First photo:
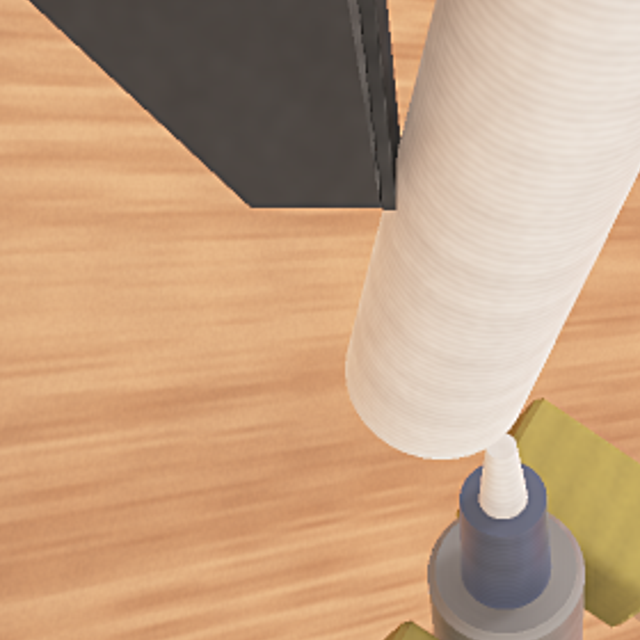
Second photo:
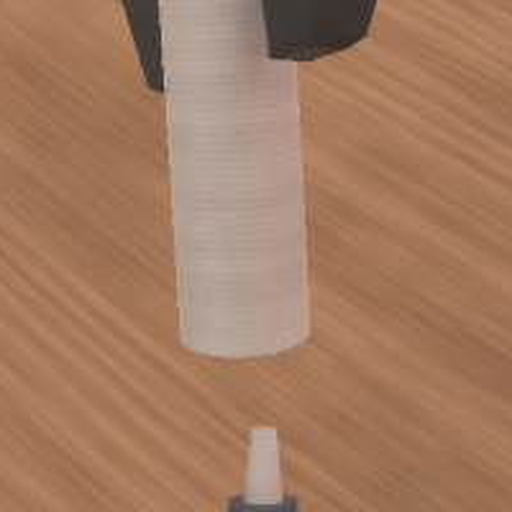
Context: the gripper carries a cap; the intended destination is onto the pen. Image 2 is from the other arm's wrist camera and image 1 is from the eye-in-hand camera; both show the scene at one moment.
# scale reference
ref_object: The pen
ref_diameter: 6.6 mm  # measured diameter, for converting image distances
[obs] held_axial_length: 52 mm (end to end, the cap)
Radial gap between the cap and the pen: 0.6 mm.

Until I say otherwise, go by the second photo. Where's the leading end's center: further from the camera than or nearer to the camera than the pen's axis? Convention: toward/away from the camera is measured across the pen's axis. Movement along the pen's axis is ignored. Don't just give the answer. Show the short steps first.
The second photo: leading end at (245, 337), pen at (264, 428)
The first photo: leading end at (436, 374), pen at (501, 445)
Let g be the gap along the axis, d the offset away from the second photo's camera, and s the offset to the right in the second photo
s ≈ -1.7 mm
In the second photo it looks 8.3 mm out along the axis: 0.99 g + 0.17 d = 8.3
In the first photo it looks -3.8 mm across the axis (right is positive): -0.85 d + 0.53 s = -3.8
Solving: g = 7.8 mm, d = 3.4 mm
Answer: Further

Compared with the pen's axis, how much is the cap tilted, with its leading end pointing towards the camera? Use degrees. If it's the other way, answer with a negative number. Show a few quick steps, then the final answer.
If it were straight, the cap would be seen about 85° from end-on
It's seen about 70° from end-on
Its back end leans 85 - 70 = 15° nearer to the camera, so its leading end points further from the camera
Answer: -15

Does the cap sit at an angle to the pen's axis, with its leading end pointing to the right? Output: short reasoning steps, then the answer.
Leading end at (245, 337)
20 mm back along its center line: (233, 118)
If it were straight, that would be at (244, 117)
The difference has a component of 11.0 px to the left
At about 11.36 px/mm, that's 11.0 / 11.36 = 1.0 mm
Its back end leans asin(1.0 / 20) = 3° that way, so its leading end points to the right
Answer: Yes
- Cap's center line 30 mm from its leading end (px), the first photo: (532, 113)
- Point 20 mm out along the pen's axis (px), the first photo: (493, 254)
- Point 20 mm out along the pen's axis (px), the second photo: (264, 201)
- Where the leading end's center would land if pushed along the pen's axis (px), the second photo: (244, 422)
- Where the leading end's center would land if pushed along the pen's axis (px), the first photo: (442, 442)

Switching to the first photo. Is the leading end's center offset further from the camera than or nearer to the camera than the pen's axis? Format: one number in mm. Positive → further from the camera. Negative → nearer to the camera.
+0.6

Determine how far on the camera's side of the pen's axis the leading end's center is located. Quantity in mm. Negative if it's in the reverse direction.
-0.6
